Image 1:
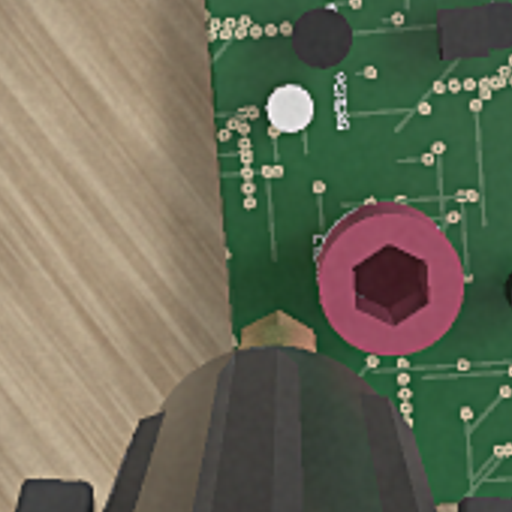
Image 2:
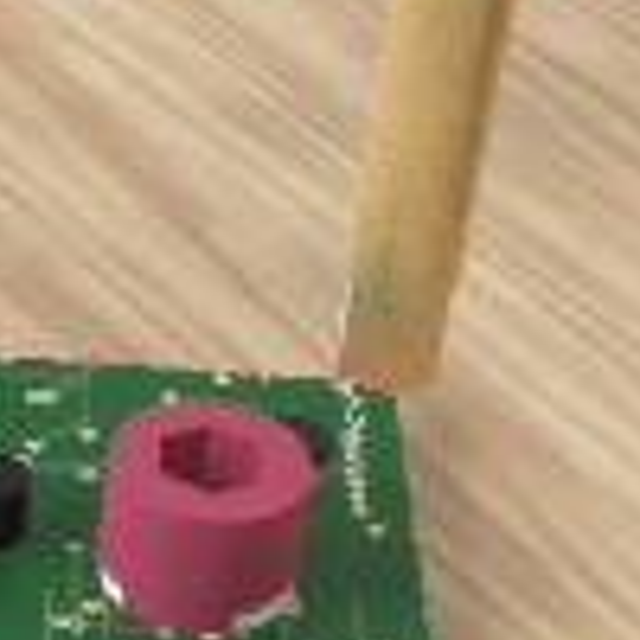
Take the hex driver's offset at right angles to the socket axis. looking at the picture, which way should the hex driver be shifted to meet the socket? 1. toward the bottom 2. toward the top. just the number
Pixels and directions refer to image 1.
2
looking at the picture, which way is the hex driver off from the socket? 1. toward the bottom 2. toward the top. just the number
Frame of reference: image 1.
1
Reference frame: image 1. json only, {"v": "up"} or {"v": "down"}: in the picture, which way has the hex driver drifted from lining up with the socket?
{"v": "down"}
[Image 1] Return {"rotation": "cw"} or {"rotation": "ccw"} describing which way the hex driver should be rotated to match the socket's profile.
{"rotation": "ccw"}
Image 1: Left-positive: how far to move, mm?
-14.1 mm
